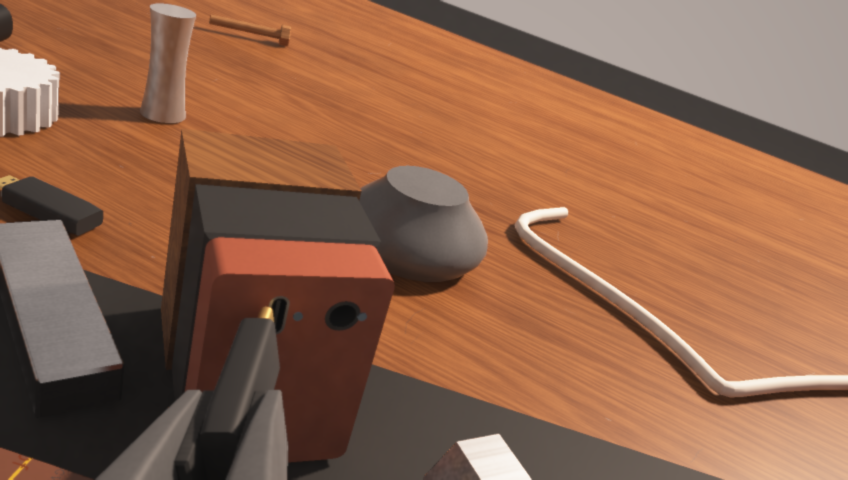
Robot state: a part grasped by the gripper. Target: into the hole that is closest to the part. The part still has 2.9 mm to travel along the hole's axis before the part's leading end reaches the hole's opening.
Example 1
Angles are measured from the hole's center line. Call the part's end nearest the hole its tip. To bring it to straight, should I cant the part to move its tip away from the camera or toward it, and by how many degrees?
Tip toward the camera, 8°
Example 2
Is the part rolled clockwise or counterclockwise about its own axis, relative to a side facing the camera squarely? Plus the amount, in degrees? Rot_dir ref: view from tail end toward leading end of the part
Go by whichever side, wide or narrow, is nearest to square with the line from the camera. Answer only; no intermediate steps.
21° counterclockwise
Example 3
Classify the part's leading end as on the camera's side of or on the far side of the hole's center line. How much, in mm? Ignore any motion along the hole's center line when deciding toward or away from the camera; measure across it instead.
1.1 mm to the camera's side
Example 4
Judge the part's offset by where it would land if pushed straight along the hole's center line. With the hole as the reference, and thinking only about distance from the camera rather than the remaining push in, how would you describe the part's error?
Closer to the camera than the target
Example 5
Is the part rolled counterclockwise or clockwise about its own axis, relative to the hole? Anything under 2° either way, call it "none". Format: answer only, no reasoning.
counterclockwise
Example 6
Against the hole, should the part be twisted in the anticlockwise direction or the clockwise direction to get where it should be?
clockwise
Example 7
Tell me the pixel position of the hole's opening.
(276, 315)
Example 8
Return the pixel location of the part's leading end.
(268, 323)
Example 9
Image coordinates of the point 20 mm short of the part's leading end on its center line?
(246, 389)
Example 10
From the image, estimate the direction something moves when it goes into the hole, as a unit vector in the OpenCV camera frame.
[-0.33, -0.53, 0.78]
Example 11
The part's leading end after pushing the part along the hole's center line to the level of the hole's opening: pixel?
(265, 314)
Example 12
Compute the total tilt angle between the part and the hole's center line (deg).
20
